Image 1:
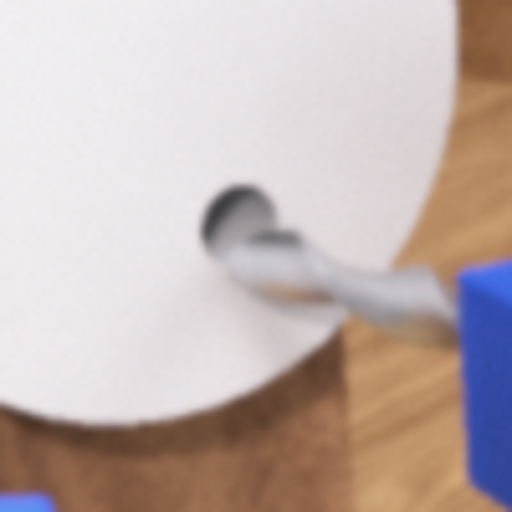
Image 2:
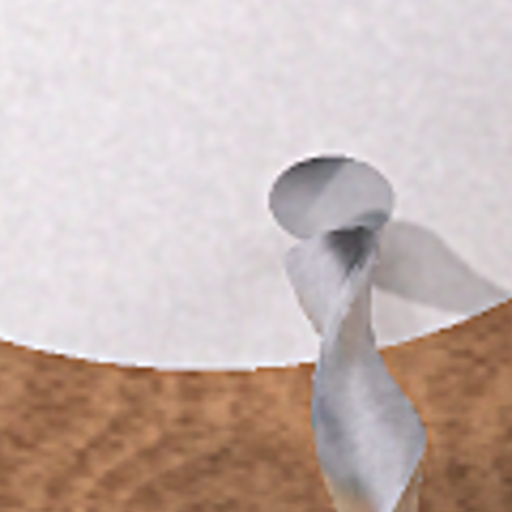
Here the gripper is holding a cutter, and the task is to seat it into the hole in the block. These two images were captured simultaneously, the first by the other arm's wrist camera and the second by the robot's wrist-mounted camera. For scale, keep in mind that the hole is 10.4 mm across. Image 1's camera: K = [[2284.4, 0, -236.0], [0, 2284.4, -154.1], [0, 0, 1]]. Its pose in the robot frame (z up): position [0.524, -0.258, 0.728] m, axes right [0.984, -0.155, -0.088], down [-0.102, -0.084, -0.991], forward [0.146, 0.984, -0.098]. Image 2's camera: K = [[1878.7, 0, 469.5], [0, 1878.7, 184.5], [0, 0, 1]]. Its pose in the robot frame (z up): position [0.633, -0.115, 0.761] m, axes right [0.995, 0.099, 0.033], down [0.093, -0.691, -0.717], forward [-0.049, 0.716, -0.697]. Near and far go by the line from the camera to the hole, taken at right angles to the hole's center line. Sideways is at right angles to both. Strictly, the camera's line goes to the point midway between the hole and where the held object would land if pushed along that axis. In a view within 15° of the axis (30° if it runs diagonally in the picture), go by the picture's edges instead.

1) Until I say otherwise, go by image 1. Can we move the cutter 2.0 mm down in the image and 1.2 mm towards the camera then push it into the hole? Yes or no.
No. That move goes the wrong way. Tilt the cutter's tail end 5° down in the image and 7° towards the camera, pivoting on its leading end. Move the cutter 2.0 mm up in the image and 1.2 mm towards the camera. Then guide it straight in.

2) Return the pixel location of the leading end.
(253, 252)

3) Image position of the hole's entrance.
(239, 226)

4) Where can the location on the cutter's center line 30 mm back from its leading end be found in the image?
(433, 310)

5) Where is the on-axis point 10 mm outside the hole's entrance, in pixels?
(283, 246)

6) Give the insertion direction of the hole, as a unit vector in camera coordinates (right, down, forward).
[-0.30, -0.07, 0.95]

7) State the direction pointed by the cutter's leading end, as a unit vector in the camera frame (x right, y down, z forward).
[-0.44, -0.04, 0.90]

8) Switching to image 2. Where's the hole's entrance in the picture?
(332, 201)

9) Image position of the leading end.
(331, 247)

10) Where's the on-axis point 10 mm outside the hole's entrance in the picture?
(331, 291)

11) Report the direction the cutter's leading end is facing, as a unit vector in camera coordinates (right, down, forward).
[-0.20, -0.68, 0.70]

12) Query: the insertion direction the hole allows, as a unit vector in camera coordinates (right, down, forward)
[-0.05, -0.70, 0.72]

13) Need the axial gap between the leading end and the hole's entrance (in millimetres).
3.0 mm

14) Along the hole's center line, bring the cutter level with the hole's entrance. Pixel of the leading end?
(331, 221)

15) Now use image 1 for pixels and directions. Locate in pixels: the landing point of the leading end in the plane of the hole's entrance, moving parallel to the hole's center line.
(240, 246)

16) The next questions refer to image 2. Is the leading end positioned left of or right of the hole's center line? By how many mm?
0.0 mm
